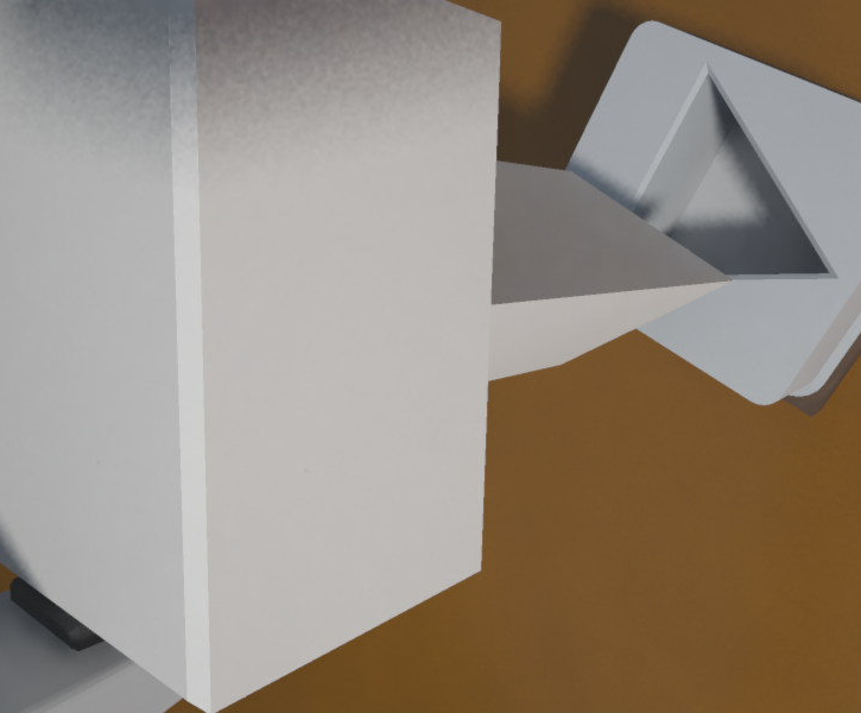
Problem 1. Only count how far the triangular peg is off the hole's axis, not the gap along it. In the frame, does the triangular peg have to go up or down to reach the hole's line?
It has to go up in the frame.
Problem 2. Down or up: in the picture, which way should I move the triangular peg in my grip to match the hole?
up
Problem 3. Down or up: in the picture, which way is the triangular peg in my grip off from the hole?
down
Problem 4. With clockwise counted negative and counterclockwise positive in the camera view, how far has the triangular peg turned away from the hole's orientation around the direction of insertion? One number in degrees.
+26°
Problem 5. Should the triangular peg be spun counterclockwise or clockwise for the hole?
Clockwise
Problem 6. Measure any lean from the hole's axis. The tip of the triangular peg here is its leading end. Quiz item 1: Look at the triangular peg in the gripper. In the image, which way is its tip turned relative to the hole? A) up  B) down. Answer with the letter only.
A
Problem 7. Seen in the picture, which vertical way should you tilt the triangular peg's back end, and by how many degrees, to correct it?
Up, 2°
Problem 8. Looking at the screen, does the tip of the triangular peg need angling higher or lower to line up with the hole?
Lower
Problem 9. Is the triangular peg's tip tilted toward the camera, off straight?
Yes.
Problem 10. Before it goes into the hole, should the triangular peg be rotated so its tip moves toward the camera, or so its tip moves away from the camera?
It should be rotated so its tip moves away from the camera.
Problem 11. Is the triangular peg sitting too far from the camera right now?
Yes
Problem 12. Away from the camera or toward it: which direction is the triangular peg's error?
Away from the camera.
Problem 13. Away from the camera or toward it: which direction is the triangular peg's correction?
Toward the camera.
